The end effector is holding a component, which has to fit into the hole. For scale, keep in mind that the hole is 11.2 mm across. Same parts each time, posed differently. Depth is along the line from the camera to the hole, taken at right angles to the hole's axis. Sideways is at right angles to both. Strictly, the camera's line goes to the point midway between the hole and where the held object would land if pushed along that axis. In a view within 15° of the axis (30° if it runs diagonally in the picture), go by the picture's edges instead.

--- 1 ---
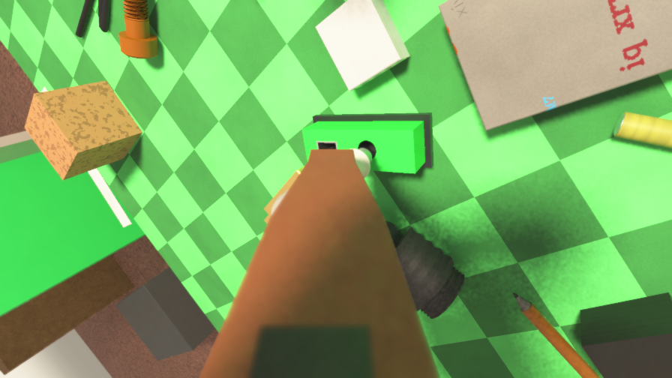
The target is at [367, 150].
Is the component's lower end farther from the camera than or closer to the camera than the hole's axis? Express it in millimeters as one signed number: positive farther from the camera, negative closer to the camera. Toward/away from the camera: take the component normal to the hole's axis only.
-1
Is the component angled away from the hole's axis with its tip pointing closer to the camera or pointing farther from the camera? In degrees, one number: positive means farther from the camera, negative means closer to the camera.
+6
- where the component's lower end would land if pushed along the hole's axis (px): [370, 151]

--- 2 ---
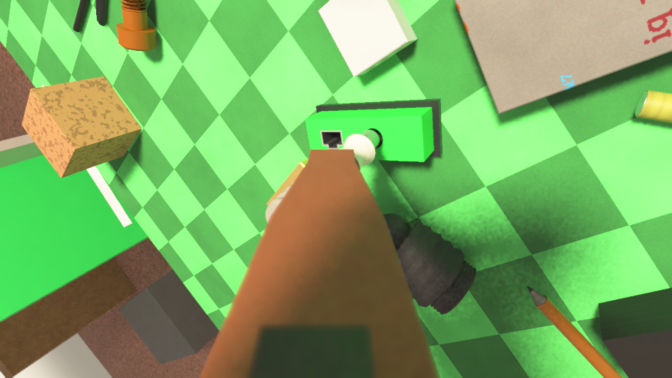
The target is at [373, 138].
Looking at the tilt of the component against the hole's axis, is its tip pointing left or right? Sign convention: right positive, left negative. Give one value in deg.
0
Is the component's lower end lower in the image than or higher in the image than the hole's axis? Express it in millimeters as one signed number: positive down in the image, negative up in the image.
-2
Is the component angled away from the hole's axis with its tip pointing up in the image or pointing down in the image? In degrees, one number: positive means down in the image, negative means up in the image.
-8
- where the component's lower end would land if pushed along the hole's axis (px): [376, 134]

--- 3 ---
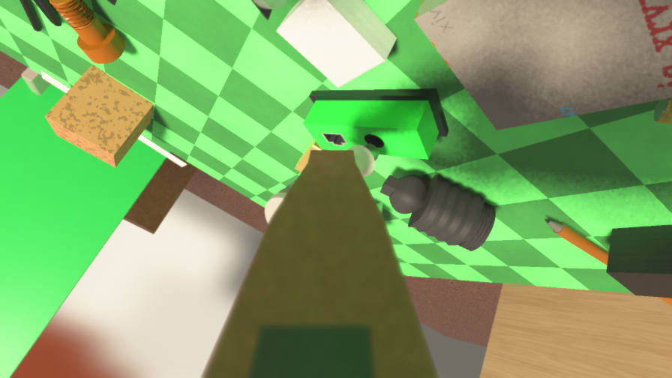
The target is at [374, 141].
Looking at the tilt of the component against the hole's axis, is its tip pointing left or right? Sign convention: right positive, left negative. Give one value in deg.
+14
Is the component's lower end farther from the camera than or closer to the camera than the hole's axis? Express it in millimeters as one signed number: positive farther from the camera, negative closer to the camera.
+2
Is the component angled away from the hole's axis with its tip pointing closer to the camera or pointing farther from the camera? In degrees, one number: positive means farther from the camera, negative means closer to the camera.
+32
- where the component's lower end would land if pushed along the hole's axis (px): [374, 143]

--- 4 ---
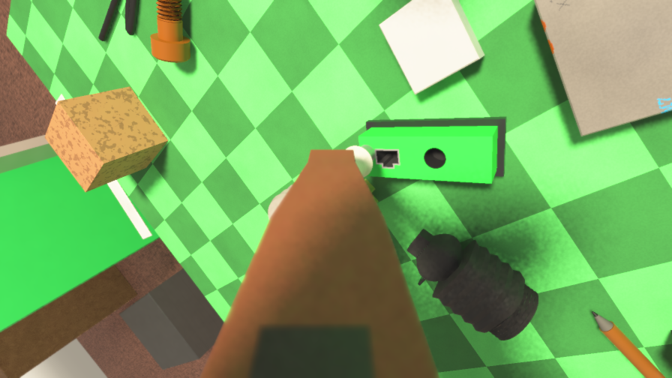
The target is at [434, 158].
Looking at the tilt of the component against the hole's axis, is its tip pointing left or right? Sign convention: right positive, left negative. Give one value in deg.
-2
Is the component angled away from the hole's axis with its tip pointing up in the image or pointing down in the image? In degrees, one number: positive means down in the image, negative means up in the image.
+1
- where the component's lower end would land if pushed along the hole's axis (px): [374, 147]

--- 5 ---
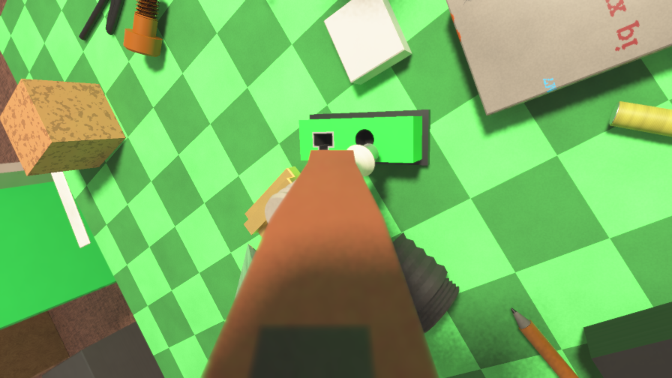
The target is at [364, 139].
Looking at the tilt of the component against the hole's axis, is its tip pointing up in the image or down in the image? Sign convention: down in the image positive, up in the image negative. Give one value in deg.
-13
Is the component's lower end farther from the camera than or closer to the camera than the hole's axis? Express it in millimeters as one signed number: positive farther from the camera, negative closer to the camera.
-5
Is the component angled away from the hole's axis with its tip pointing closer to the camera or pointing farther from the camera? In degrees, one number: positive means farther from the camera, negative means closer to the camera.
-6
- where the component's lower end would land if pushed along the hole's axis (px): [374, 151]

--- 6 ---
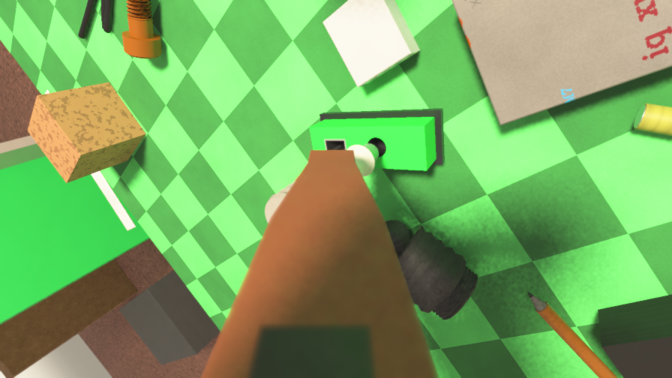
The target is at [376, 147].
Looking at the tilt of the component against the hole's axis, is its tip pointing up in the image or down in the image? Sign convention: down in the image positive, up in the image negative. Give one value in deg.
0
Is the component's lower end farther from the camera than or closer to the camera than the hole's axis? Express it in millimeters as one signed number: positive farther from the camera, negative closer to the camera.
0
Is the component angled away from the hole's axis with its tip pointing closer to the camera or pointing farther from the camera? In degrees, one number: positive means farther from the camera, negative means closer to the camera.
0
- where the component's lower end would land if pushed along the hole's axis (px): [376, 147]
